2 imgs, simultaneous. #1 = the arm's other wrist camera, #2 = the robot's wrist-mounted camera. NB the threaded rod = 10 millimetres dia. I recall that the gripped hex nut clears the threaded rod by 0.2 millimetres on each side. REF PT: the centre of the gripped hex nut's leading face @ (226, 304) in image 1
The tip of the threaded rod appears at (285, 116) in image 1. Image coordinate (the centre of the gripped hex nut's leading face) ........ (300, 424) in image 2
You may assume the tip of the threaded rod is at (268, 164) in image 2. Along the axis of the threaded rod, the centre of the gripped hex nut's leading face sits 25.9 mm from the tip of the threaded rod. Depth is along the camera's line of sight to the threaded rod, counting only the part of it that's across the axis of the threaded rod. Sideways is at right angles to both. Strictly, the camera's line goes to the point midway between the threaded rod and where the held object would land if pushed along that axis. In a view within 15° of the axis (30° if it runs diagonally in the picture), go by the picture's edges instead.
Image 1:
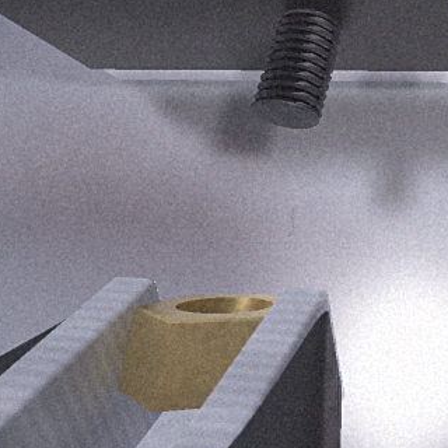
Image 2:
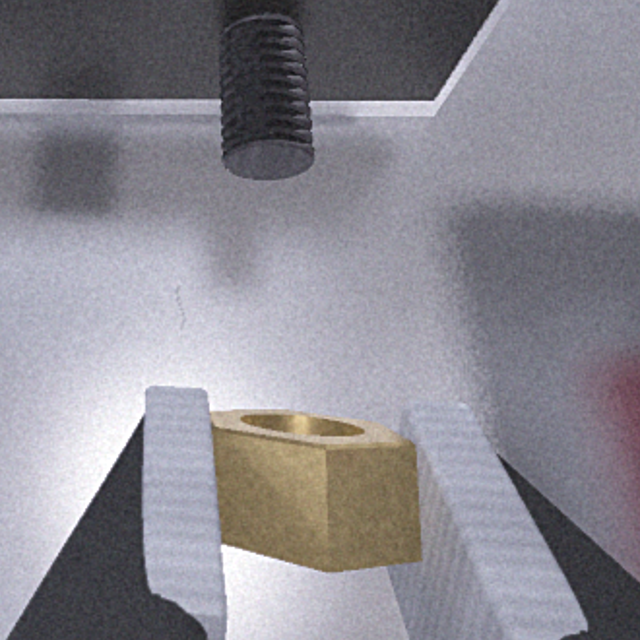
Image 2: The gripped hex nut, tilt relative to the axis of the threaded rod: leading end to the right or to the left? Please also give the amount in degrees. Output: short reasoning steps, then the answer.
Leading end at (300, 424)
10 mm back along its center line: (303, 552)
If it were straight, that would be at (310, 558)
The difference has a component of 6.3 px to the left
At about 12.81 px/mm, that's 6.3 / 12.81 = 0.5 mm
Its back end leans asin(0.5 / 10) = 3° that way, so its leading end points to the right
Answer: 3° right
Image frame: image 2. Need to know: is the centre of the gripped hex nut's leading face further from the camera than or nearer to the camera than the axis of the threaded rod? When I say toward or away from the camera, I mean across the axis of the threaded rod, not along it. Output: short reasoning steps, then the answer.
Image 2: leading end at (300, 424), threaded rod at (268, 164)
Image 1: leading end at (226, 304), threaded rod at (285, 116)
Let g be the gap along the axis, d the offset away from image 2's camera, and s the offset to the right in image 2
s ≈ 1.5 mm
In image 2 it looks 22.6 mm out along the axis: 0.91 g + 0.41 d = 22.6
In image 1 it looks -0.4 mm across the axis (right is positive): 0.66 d + 0.75 s = -0.4
Solving: g = 25.9 mm, d = -2.3 mm
Answer: nearer
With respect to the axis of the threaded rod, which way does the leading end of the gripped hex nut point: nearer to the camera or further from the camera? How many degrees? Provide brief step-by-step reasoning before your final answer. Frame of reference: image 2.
If it were straight, the gripped hex nut would be seen about 84° from end-on
It's seen about 98° from end-on
Its back end leans 98 - 84 = 14° further from the camera, so its leading end points nearer to the camera
Answer: 14° nearer
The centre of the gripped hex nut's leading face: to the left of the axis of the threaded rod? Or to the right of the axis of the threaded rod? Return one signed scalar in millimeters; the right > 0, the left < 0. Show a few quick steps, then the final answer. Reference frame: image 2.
Leading end at (300, 424), threaded rod at (268, 164)
Gap along the axis ≈ 25.9 mm
Pushed straight on, it lands at (282, 154)
Its miss has a component of 14.6 px to the right
Scale that way ≈ 9.82 px/mm
Offset = 14.6 / 9.82 = 1.5 mm
Answer: 1.5
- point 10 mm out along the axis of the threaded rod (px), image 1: (266, 182)
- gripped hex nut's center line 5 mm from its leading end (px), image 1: (218, 350)
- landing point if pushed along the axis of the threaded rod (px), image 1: (284, 109)
